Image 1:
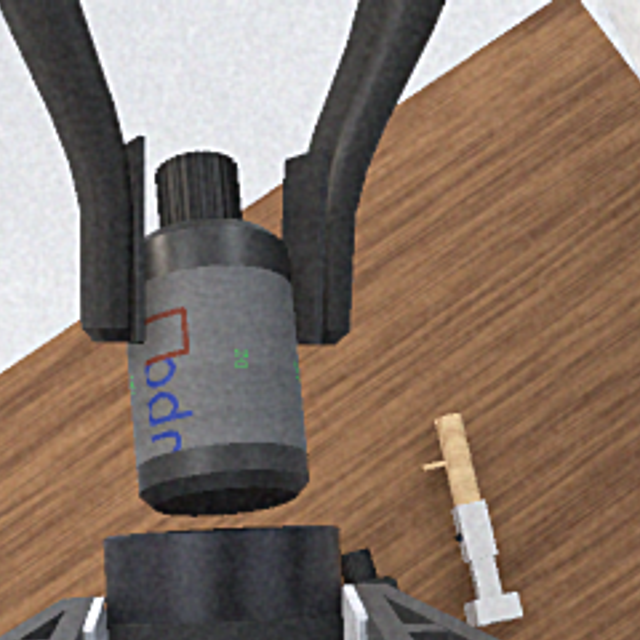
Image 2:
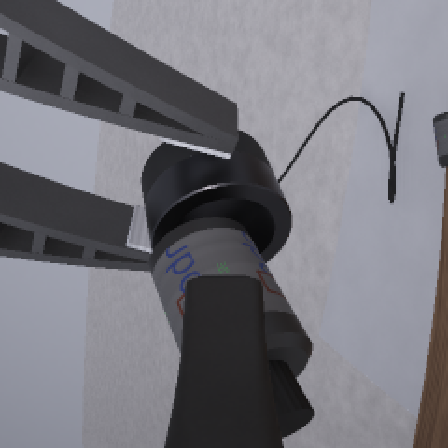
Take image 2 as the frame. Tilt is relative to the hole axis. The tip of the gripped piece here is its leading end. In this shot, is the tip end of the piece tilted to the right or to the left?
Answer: It's tilted to the left.

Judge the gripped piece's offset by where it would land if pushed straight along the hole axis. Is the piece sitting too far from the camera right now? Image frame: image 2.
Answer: No

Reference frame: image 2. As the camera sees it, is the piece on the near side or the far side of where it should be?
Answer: the near side

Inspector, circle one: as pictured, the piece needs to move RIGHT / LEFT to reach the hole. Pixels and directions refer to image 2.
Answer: Right
